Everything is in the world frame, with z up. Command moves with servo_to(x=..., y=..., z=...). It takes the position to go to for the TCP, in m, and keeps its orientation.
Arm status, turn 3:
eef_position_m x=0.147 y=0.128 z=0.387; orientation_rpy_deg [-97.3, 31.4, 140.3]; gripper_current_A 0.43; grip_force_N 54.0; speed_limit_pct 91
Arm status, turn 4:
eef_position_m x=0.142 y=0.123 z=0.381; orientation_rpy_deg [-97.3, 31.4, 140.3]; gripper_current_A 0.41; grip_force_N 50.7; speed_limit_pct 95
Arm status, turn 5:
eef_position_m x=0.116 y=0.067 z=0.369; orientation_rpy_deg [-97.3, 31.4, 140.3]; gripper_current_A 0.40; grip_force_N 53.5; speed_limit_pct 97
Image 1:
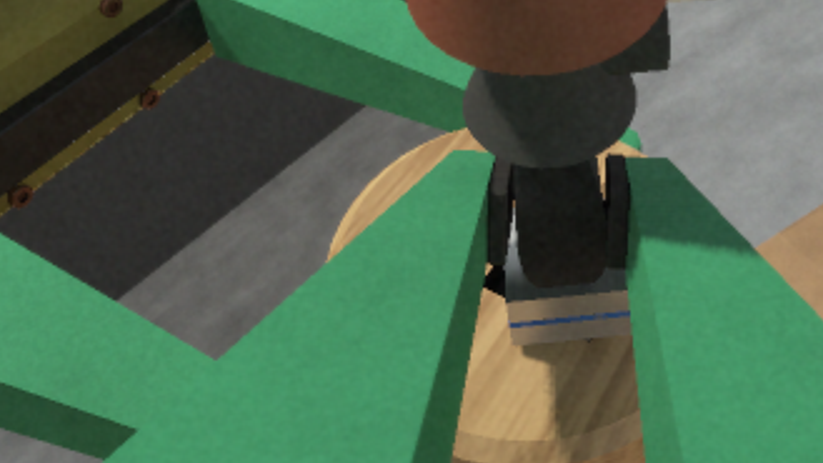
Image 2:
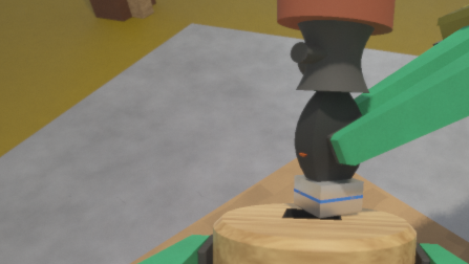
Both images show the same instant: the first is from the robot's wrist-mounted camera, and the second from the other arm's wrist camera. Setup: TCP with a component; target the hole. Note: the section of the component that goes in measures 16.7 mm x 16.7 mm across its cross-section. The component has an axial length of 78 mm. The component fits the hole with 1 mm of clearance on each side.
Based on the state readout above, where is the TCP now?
x=0.116 y=0.067 z=0.369
